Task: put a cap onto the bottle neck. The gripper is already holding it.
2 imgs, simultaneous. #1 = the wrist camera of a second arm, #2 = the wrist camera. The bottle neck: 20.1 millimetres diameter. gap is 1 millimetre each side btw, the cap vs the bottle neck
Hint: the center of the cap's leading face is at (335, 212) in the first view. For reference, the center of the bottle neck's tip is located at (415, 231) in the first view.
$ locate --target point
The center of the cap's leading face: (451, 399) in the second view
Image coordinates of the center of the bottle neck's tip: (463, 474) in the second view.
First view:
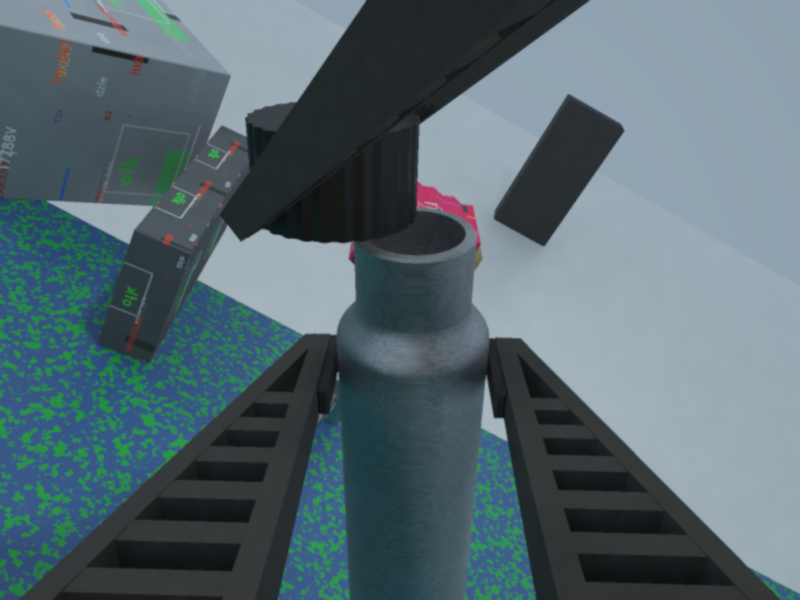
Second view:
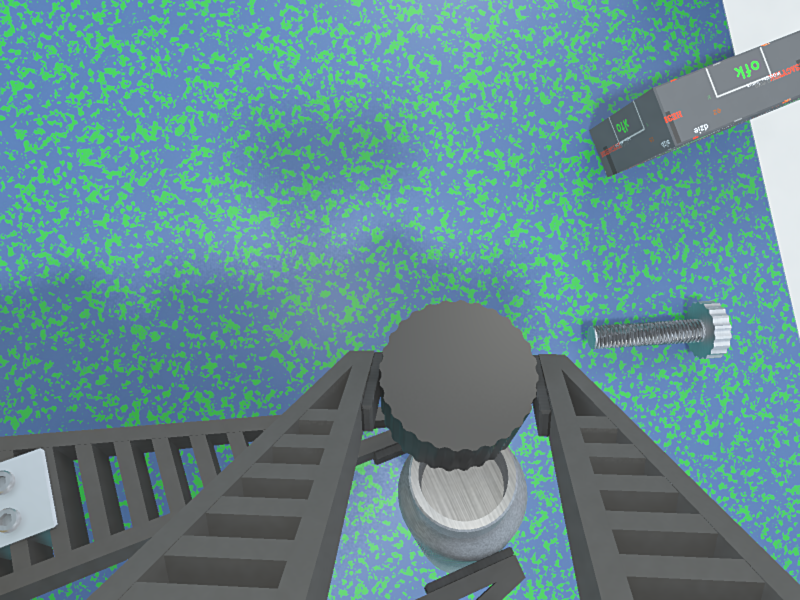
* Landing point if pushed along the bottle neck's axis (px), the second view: (451, 401)
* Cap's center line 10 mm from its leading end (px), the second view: (455, 382)
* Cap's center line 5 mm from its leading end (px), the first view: (334, 183)
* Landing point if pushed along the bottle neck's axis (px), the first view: (335, 220)
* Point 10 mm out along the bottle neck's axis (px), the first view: (416, 173)
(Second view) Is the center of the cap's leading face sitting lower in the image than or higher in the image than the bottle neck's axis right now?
Higher
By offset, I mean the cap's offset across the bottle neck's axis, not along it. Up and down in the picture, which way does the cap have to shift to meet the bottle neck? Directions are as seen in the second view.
Down
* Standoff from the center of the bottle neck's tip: 1.3 mm
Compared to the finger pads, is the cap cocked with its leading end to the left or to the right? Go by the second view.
Left
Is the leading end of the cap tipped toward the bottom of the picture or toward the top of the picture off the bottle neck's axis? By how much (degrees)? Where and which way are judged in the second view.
Down, 1 degree
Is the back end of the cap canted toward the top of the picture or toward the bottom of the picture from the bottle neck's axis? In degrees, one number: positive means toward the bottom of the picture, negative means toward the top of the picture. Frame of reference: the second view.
-1
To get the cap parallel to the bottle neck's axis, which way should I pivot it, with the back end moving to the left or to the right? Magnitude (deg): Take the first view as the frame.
Left, 1 degree
